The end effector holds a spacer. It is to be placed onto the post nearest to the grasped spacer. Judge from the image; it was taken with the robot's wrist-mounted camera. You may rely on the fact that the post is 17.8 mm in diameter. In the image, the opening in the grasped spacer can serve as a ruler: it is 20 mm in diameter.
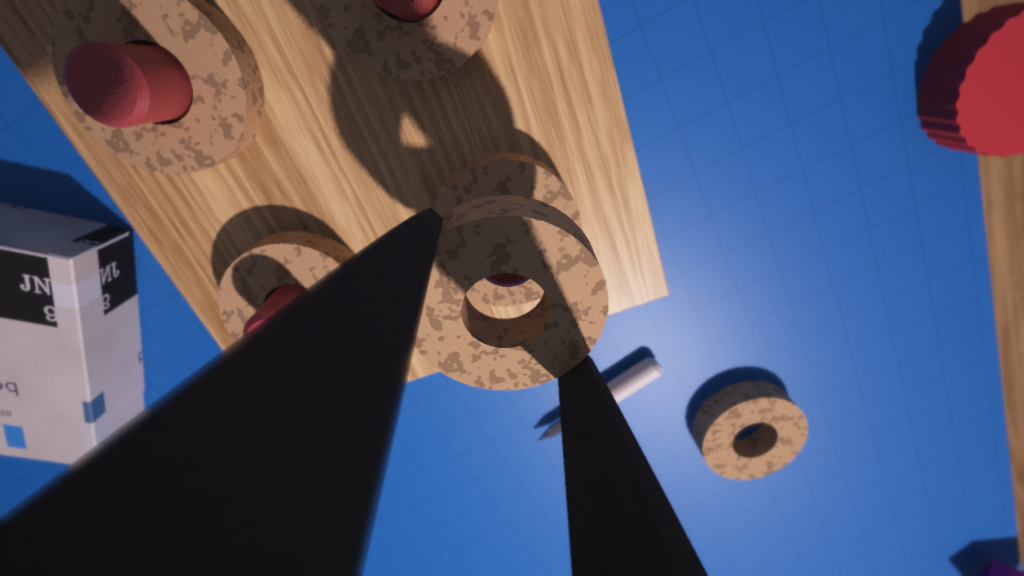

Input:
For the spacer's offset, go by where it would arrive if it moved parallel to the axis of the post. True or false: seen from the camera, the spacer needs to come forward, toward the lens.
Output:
True
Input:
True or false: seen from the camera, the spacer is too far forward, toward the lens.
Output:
False
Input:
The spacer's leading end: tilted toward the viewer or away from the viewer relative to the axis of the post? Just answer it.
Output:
Toward
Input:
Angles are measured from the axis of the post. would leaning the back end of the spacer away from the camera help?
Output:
no
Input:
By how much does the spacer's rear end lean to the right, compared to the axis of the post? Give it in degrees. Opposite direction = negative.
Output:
-1
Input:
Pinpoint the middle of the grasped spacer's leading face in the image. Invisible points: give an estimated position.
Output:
[504, 284]
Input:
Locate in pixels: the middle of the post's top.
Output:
[508, 259]
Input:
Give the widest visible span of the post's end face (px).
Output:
54
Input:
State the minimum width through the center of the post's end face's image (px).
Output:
50
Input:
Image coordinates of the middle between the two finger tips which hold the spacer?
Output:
[504, 298]
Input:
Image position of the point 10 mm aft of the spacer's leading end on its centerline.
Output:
[505, 306]
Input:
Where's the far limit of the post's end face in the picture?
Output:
[510, 283]
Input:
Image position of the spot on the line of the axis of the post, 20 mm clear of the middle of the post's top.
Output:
[511, 290]
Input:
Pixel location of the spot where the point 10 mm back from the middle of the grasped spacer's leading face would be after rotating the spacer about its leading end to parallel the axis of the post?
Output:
[506, 302]
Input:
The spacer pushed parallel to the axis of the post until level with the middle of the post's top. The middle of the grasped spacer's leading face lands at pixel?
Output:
[503, 265]
